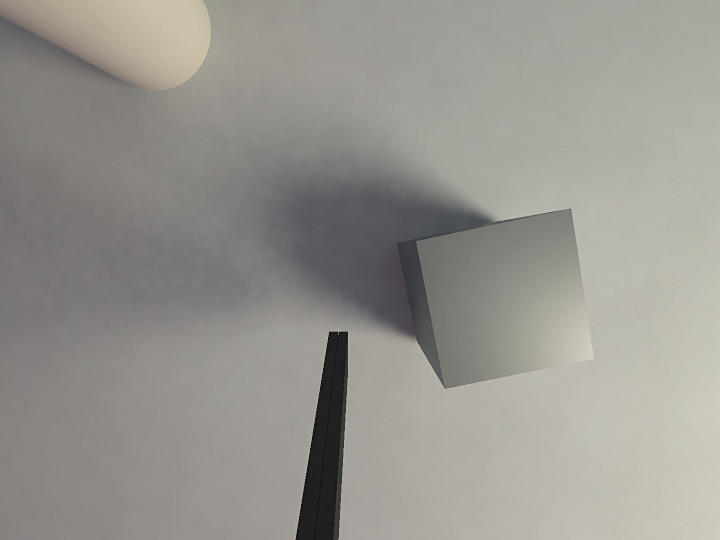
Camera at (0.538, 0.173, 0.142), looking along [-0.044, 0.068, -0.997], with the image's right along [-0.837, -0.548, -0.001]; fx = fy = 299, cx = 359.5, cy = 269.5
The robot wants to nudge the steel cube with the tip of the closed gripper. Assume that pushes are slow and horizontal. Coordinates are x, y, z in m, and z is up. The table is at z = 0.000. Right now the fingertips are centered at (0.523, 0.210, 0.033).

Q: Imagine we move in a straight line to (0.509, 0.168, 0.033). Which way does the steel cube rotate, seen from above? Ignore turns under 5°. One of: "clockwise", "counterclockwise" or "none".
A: clockwise
